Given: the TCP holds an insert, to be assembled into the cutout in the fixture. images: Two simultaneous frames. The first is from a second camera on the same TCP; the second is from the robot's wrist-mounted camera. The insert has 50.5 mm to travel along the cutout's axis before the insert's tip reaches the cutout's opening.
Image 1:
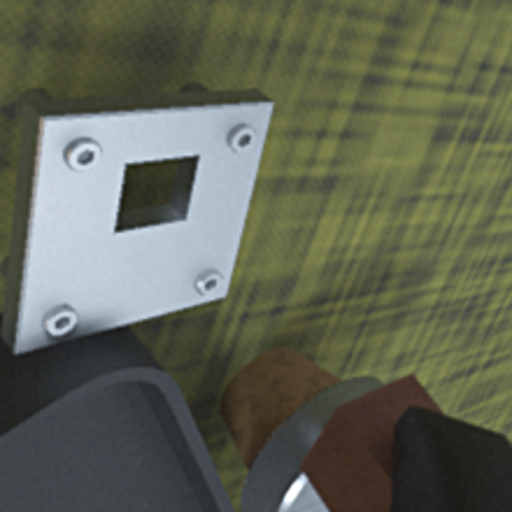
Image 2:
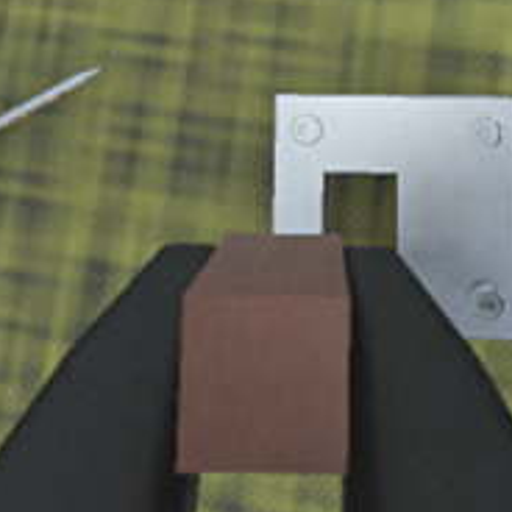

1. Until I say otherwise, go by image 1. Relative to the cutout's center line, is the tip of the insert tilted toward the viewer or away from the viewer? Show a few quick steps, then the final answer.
Tip at x=356, y=419
10 mm back along its center line: x=407, y=489
If it were straight, that would be at x=414, y=477
The difference has a component of 4.4 px away from the viewer
At about 3.06 px/mm, that's 4.4 / 3.06 = 1.4 mm
Its rear end leans asin(1.4 / 10) = 8° that way, so its tip points toward the viewer
Answer: Toward
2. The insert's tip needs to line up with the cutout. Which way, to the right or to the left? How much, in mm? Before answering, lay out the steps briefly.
Tip at x=356, y=419, cutout at x=157, y=193
Gap along the axis ≈ 50.5 mm
Pushed straight in, it lands at x=138, y=197
Its miss has a component of 16.4 px to the left
Scale that way ≈ 7.0 px/mm
Offset = 16.4 / 7.0 = 2.3 mm
Answer: Right, 2.3 mm
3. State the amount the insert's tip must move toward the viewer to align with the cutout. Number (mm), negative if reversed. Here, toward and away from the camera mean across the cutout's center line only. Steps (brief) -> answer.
Tip at x=356, y=419, cutout at x=157, y=193
Gap along the axis ≈ 50.5 mm
Pushed straight in, it lands at x=138, y=197
Its miss has a component of 10.1 px toward the viewer
Scale that way ≈ 4.96 px/mm
Offset = 10.1 / 4.96 = 2.0 mm
Answer: -2.0
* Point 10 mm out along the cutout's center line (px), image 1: x=193, y=229
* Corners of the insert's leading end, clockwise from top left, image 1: x=337, y=406, x=412, y=372, x=373, y=430, x=299, y=467
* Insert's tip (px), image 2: x=282, y=291
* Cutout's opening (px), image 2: x=359, y=211
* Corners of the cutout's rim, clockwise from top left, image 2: x=322, y=170, x=398, y=172, x=398, y=253, x=321, y=249
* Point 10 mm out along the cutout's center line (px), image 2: x=348, y=218
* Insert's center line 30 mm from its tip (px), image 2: x=267, y=369
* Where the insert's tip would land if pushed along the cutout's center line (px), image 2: x=360, y=231
